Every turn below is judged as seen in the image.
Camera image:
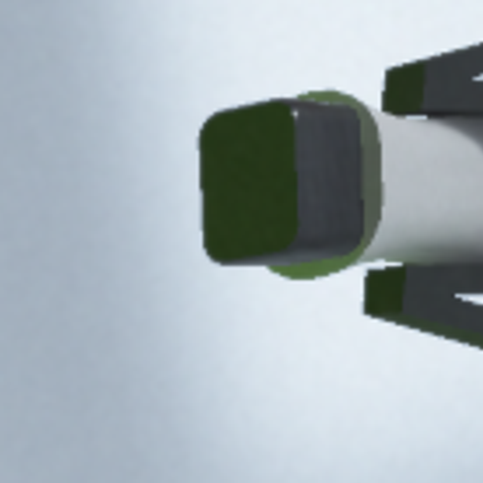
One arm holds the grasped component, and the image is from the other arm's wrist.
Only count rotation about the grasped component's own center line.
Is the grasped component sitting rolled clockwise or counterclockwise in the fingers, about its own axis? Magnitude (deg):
7° counterclockwise
